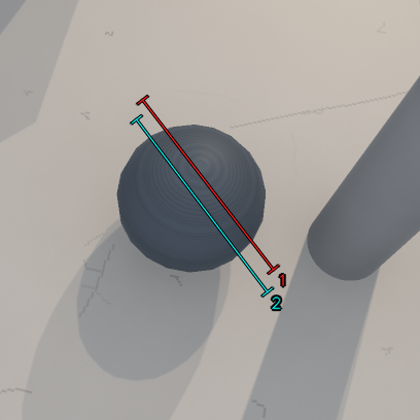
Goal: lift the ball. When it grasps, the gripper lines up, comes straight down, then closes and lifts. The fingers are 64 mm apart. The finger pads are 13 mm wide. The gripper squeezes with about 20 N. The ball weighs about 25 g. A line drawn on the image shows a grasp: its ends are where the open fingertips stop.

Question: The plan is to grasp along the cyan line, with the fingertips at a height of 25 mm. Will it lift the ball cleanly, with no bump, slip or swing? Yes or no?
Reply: Yes
